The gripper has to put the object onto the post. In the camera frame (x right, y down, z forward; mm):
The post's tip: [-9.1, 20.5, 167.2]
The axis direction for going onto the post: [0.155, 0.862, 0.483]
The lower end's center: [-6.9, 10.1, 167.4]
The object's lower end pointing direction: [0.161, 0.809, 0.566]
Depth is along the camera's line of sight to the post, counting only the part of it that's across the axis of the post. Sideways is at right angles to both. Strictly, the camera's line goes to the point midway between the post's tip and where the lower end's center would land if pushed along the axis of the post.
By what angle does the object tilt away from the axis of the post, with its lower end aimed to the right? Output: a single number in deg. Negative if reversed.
1
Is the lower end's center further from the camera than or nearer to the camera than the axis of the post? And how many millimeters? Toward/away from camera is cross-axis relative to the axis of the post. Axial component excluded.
Further, 4.6 mm
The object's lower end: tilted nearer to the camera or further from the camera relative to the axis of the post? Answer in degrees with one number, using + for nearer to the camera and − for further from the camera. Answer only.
-5
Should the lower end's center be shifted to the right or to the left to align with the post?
Left
